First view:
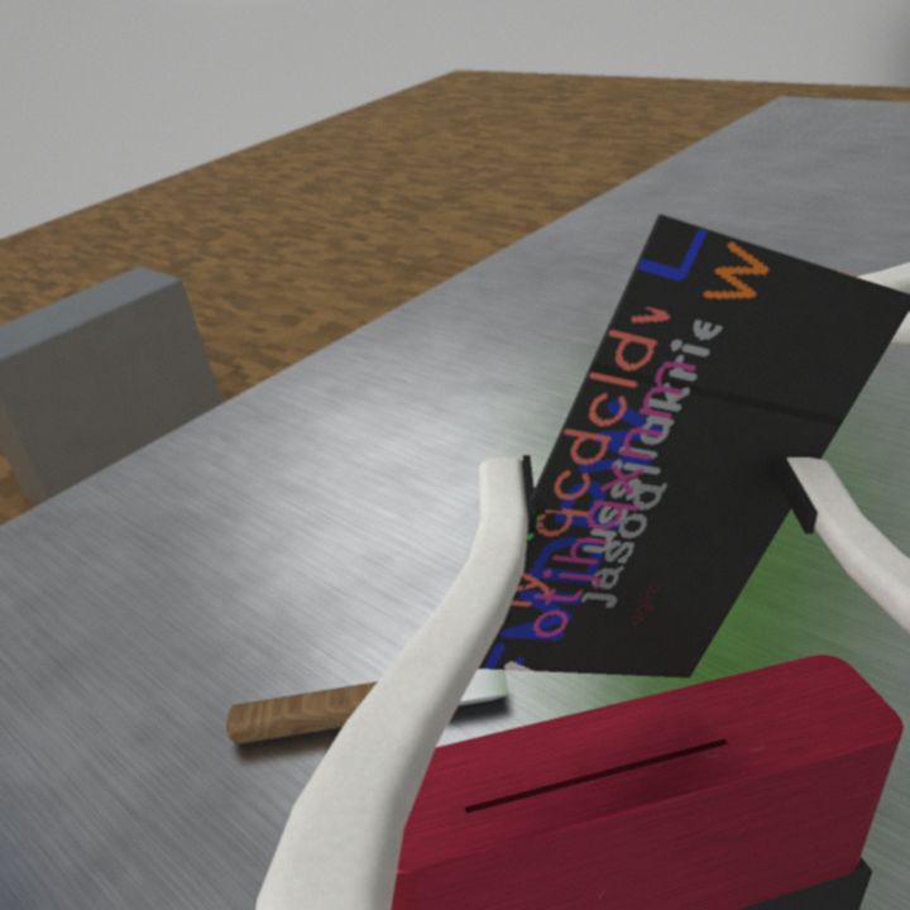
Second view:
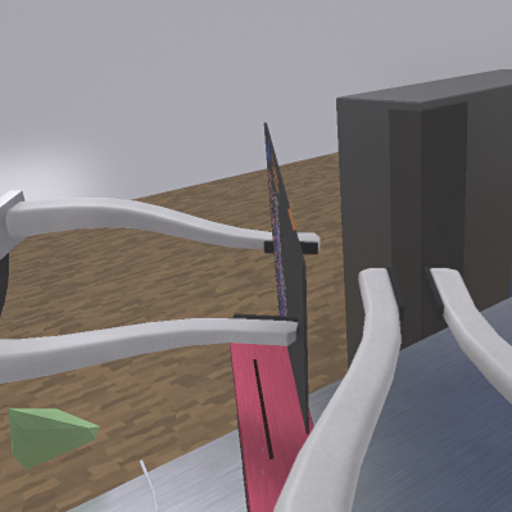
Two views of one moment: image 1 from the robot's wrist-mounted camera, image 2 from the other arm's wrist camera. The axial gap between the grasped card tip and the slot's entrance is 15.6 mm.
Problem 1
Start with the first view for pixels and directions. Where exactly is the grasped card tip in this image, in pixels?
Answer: (579, 672)

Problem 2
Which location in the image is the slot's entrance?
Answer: (601, 774)

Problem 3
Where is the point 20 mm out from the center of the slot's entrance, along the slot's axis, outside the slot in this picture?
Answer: (609, 698)

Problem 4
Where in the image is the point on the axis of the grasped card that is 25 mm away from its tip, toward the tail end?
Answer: (633, 570)

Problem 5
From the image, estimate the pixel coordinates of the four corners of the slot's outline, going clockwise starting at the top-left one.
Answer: (468, 806), (721, 739), (725, 745), (470, 812)

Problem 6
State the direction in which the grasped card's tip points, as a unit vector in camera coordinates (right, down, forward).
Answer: [-0.34, 0.84, 0.42]

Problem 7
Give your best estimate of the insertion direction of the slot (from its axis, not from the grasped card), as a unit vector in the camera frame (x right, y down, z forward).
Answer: [0.00, 0.86, 0.51]

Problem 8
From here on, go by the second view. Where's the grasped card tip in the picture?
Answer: (292, 365)

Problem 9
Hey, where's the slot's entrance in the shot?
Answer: (262, 404)

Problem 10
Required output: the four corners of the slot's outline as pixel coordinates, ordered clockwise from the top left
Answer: (253, 360), (256, 360), (273, 456), (269, 457)

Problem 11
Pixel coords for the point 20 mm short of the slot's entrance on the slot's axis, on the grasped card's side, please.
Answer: (258, 360)

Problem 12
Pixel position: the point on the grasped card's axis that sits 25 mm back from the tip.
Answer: (290, 324)

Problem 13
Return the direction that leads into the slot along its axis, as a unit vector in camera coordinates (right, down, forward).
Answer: [0.06, 0.87, 0.49]

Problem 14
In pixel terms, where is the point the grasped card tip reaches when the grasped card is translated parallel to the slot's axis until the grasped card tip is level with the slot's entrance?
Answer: (294, 399)

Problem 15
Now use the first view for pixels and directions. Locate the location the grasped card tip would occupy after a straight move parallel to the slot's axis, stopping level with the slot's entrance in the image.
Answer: (574, 729)

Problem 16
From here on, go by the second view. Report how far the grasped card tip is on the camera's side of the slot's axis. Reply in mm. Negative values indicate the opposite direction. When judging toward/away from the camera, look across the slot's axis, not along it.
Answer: -1

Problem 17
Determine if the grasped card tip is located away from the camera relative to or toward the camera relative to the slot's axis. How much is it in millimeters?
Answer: 1 mm away

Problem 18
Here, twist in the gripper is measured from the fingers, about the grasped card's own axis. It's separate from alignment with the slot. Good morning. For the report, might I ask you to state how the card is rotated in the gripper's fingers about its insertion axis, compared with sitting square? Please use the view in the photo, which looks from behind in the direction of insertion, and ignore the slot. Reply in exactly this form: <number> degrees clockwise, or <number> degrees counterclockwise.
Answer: 19.6 degrees counterclockwise

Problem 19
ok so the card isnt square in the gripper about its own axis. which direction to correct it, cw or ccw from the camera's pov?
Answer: cw

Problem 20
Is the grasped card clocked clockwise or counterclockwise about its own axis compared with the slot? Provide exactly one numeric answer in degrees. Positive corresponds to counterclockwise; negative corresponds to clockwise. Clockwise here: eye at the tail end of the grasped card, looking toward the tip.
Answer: 1.4

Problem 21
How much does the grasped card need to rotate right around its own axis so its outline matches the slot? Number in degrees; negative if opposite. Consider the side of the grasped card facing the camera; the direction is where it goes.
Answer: -1.4

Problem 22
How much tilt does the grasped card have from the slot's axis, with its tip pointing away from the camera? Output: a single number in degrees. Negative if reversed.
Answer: 20.4

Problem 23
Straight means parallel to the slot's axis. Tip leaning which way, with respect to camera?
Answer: Away from the camera.

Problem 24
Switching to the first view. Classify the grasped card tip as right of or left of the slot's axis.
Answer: left

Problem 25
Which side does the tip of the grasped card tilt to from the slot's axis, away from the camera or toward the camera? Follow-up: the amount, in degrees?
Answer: 8.0° toward

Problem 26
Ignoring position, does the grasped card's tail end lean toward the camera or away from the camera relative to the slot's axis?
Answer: away

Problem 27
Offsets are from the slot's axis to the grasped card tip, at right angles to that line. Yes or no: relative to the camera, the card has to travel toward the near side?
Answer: Yes

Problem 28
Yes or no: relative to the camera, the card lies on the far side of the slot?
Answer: Yes

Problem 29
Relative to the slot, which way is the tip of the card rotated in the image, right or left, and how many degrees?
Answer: Left, 18.9 degrees
